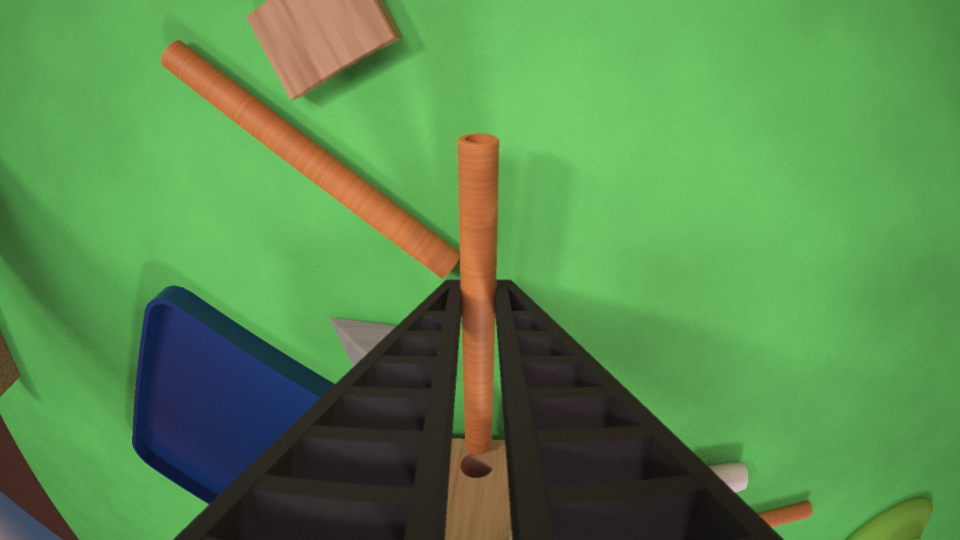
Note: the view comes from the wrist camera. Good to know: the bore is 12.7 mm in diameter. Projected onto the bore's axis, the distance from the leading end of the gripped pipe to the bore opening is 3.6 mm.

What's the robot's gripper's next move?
Tilt the gripped pipe's rear end 4° left and 4° farther from the camera, pivoting on its tip. Move the gripped pipe 1.5 mm left and 7.3 mm closer to the camera. Then slide it straight in.
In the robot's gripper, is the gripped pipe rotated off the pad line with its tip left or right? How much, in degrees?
0°
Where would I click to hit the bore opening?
(477, 464)
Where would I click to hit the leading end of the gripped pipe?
(478, 444)
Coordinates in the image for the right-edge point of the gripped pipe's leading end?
(491, 443)
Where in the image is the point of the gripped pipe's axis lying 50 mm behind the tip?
(478, 348)
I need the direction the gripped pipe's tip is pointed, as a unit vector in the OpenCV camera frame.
[0.00, 0.84, 0.54]
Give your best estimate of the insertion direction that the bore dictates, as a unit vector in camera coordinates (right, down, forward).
[0.08, 0.88, 0.48]
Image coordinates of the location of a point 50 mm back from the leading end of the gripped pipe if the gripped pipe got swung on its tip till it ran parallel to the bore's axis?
(466, 341)
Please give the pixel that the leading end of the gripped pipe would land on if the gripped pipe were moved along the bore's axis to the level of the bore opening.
(479, 450)
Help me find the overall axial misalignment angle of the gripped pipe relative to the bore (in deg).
6°
